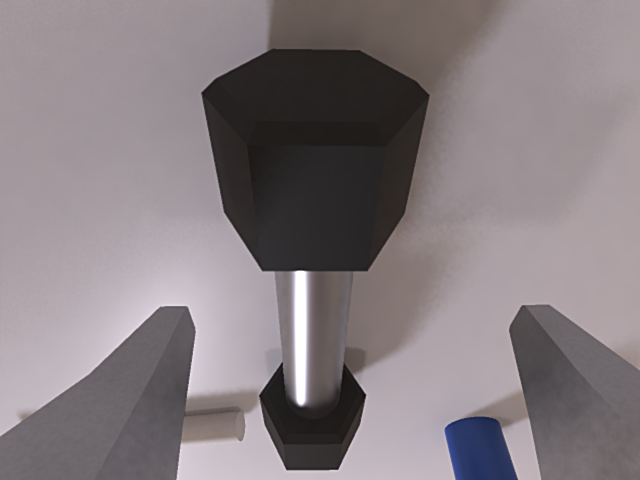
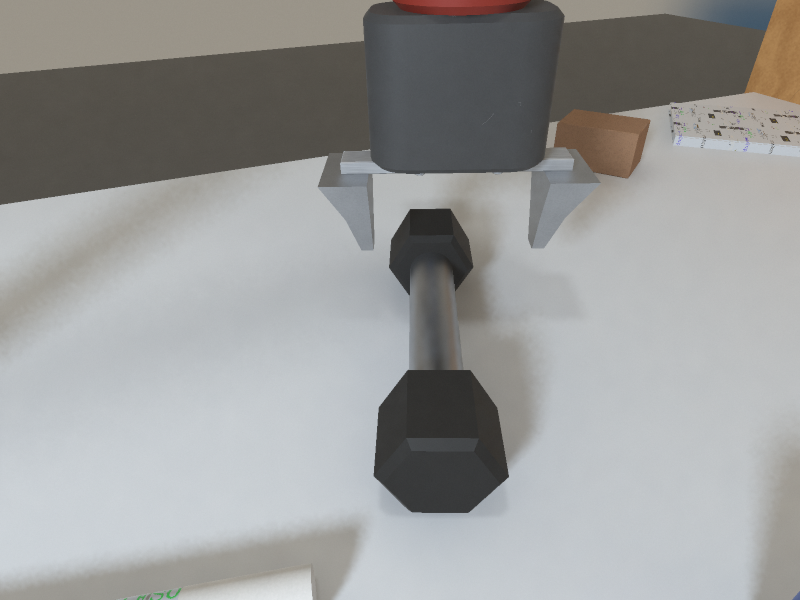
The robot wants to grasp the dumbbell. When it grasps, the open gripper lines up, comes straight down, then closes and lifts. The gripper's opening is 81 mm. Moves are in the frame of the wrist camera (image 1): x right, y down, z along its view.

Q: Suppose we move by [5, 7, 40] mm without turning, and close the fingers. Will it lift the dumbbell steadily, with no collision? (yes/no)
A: yes

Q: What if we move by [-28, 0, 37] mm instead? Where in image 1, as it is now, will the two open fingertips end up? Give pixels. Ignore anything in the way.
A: [144, 296] and [382, 295]
